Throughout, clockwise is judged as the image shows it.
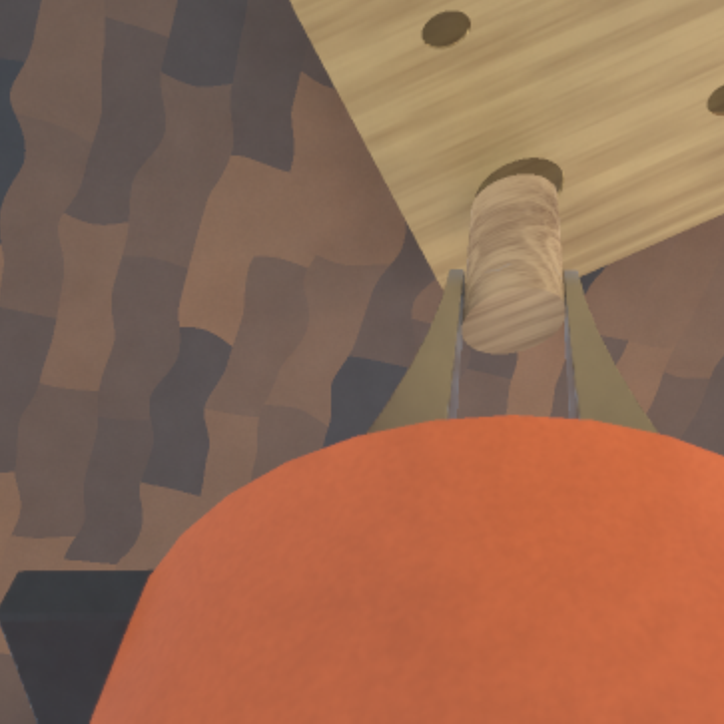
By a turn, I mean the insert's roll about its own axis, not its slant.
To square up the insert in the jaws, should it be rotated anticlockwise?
no

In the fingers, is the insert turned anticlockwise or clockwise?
anticlockwise
